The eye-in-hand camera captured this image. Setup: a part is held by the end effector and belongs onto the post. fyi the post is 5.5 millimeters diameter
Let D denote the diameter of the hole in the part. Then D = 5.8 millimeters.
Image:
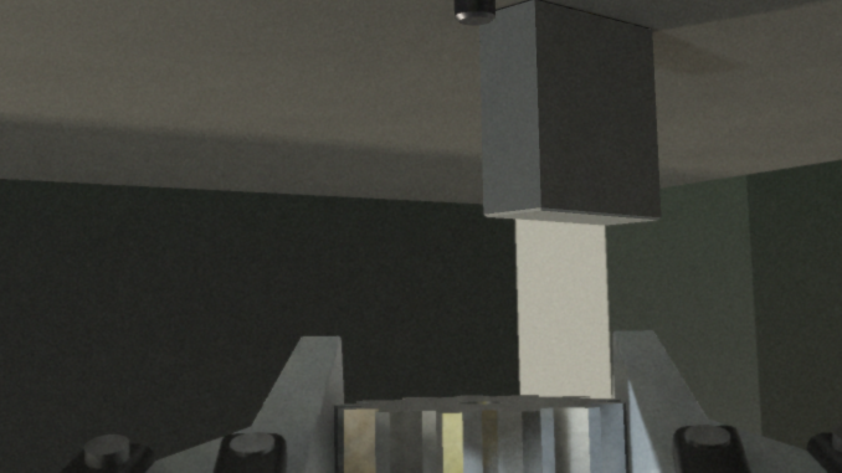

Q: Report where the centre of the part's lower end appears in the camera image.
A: (479, 402)
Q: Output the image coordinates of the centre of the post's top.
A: (475, 21)
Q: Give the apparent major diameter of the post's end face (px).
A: 33
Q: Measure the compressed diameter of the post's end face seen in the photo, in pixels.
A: 8
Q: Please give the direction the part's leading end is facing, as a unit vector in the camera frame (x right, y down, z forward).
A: [-0.02, -0.99, 0.17]
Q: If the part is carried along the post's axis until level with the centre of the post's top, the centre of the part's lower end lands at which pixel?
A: (471, 21)
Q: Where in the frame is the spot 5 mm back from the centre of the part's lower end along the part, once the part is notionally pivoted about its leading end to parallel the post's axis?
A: (480, 443)
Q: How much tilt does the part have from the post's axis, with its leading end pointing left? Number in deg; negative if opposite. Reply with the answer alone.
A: 0
